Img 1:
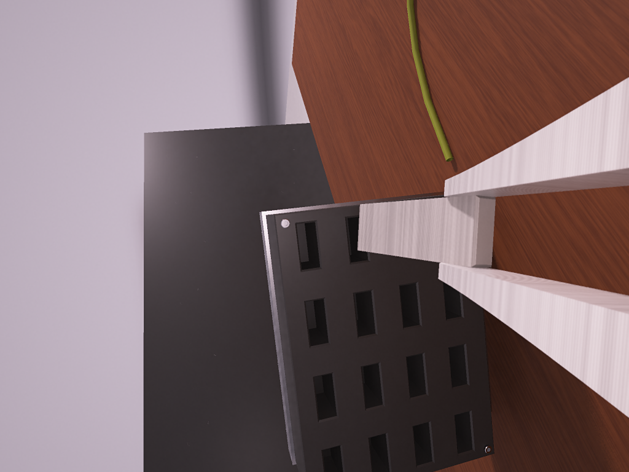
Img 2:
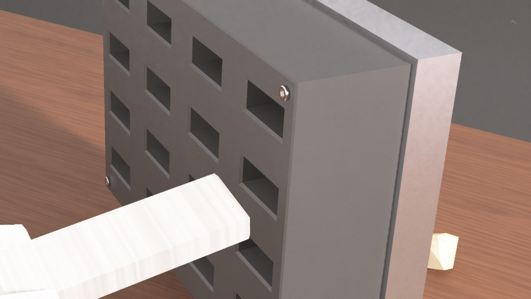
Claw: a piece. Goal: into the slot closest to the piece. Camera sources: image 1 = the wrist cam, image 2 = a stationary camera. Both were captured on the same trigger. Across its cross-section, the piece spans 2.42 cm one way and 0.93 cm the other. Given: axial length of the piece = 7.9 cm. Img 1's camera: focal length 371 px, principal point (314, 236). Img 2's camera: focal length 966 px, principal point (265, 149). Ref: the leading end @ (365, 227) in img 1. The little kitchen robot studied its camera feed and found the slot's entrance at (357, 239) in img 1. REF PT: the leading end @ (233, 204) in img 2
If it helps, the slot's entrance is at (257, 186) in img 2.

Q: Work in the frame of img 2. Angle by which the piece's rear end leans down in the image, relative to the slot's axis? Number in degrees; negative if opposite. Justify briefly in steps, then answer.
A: Leading end at (233, 204)
50 mm back along its center line: (90, 259)
If it were straight, that would be at (87, 237)
The difference has a component of 22.0 px down in the image
At about 3.27 px/mm, that's 22.0 / 3.27 = 6.7 mm
Its rear end leans asin(6.7 / 50) = 8° that way, so its leading end points up in the image
=> 8
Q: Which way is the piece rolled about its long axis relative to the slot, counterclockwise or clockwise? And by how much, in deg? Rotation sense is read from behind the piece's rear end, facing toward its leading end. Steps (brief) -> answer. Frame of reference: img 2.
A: Across its leading end, its midline runs from (218, 184) to (249, 225)
Matched to the slot, that would run from (219, 188) to (249, 220)
So it's rolled about 10° clockwise
=> Clockwise, 10°
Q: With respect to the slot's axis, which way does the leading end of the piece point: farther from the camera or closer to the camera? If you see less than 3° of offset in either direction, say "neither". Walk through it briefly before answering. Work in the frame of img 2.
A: If it were straight, the piece would be seen about 66° from end-on
It's seen about 72° from end-on
Its rear end leans 72 - 66 = 6° farther from the camera, so its leading end points closer to the camera
=> Closer
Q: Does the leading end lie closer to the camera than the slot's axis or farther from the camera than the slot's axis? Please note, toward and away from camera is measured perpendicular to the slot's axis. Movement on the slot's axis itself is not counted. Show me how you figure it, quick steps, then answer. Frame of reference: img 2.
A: Img 2: leading end at (233, 204), slot at (257, 186)
Img 1: leading end at (365, 227), slot at (357, 239)
Let g be the gap along the axis, d the offset away from img 2's camera, and s the offset downward in img 2
s ≈ 4.2 mm
In img 2 it looks 9.0 mm out along the axis: 0.9 g + 0.44 d = 9.0
In img 1 it looks -6.9 mm across the axis (down is positive): 0.64 d - 0.77 s = -6.9
Solving: g = 12.8 mm, d = -5.7 mm
=> Closer
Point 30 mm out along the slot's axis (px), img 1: (378, 243)
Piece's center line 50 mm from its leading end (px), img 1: (428, 229)
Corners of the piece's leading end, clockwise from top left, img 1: (360, 206), (372, 207), (370, 248), (358, 248)
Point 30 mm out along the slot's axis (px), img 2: (176, 203)
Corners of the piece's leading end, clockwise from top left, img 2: (218, 176), (249, 217), (250, 233), (219, 192)
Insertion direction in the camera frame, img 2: [0.88, -0.17, 0.45]
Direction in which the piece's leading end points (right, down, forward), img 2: [0.88, -0.32, 0.36]
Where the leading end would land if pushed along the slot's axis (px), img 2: (267, 196)
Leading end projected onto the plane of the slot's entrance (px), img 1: (357, 227)
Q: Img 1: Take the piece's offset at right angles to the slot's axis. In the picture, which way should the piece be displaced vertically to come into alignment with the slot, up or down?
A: Down
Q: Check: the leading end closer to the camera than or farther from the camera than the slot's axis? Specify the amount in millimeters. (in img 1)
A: Closer, 1.3 mm
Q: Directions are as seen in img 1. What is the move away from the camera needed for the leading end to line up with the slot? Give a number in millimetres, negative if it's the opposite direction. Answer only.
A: 1.3
